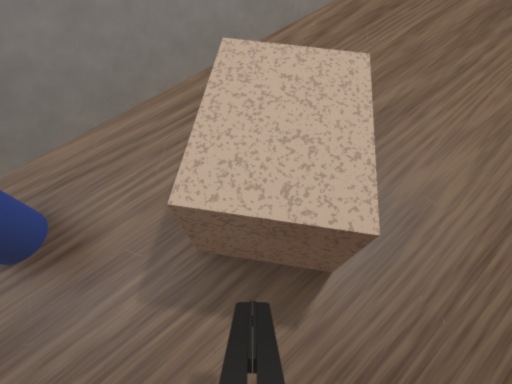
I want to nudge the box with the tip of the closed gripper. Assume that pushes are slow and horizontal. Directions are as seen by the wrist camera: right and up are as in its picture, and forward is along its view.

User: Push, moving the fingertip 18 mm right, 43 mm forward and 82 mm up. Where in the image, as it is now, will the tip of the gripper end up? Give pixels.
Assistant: [280, 155]

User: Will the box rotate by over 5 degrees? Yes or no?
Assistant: No
